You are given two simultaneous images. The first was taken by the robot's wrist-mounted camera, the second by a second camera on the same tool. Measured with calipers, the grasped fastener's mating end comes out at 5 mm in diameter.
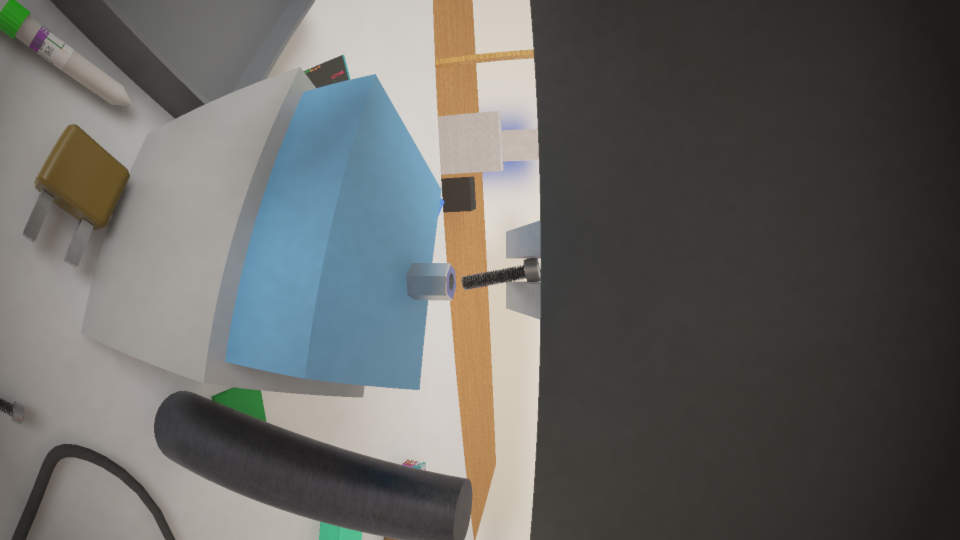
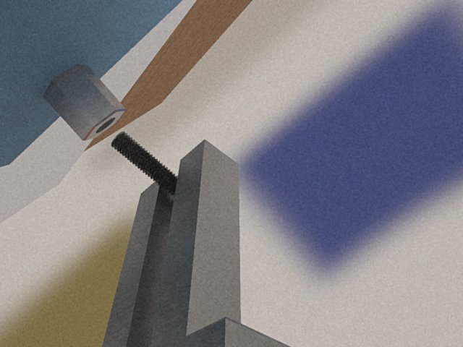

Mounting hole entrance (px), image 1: [451, 282]
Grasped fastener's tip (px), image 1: [463, 283]
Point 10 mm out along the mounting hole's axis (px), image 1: [480, 282]
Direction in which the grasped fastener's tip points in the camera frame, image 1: [-0.96, 0.19, 0.20]
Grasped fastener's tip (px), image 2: [117, 138]
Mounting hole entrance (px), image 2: [105, 125]
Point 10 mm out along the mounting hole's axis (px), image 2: [133, 156]
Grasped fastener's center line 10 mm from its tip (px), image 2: [149, 164]
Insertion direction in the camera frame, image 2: [-0.64, -0.76, -0.11]
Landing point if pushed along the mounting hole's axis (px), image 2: [106, 125]
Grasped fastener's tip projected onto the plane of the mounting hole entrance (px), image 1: [451, 283]

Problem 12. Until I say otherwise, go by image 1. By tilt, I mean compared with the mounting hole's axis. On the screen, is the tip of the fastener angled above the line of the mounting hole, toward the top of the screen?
No
